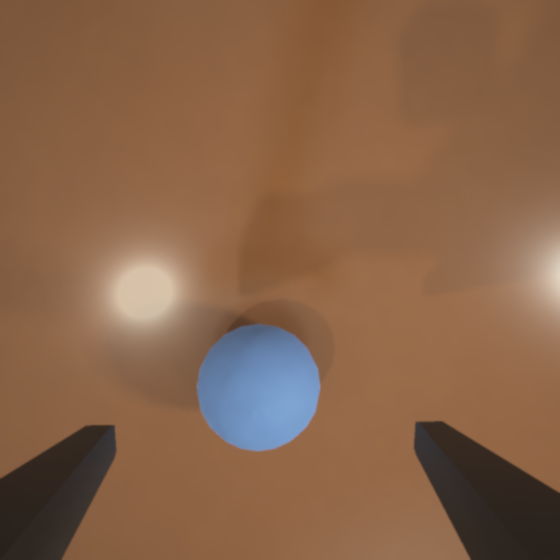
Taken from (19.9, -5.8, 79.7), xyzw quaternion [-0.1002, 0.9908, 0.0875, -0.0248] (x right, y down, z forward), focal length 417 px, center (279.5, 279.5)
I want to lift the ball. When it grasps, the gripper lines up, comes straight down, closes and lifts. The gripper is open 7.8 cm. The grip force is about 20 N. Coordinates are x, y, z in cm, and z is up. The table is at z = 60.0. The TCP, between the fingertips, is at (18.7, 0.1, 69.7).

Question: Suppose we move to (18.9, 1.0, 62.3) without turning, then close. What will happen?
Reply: It's held firmly, and lifts cleanly.

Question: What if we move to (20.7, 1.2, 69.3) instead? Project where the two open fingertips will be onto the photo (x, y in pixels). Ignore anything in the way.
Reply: (41, 456) and (328, 452)
